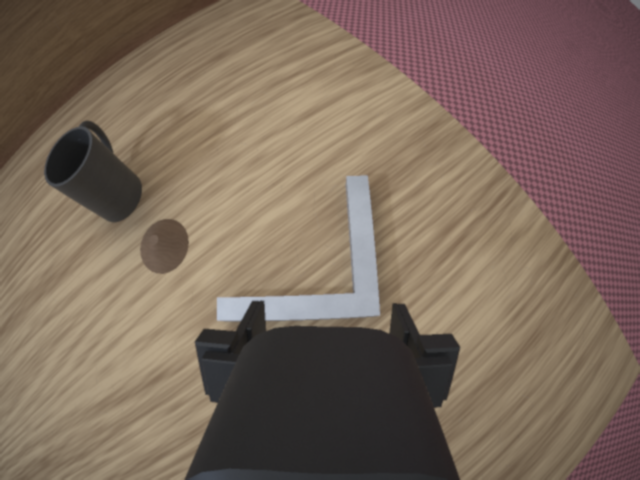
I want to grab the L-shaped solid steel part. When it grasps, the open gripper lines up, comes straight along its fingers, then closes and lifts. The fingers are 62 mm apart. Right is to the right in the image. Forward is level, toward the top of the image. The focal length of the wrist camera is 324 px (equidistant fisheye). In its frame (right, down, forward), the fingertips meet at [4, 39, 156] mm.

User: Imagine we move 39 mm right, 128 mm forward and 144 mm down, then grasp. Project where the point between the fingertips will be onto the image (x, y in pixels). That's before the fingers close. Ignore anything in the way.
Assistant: [364, 197]

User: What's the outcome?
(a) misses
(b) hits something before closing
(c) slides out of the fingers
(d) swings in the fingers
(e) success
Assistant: d

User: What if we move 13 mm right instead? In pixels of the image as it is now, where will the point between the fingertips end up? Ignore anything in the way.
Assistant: [354, 319]

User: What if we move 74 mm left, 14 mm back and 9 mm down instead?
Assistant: [191, 340]

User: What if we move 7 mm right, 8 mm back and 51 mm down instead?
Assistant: [338, 335]

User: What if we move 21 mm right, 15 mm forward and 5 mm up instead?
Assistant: [370, 288]

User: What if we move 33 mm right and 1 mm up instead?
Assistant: [394, 318]

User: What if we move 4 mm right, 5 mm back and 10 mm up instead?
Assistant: [336, 329]

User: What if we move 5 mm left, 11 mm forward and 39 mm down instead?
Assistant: [319, 305]

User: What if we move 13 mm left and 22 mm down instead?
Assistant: [304, 321]
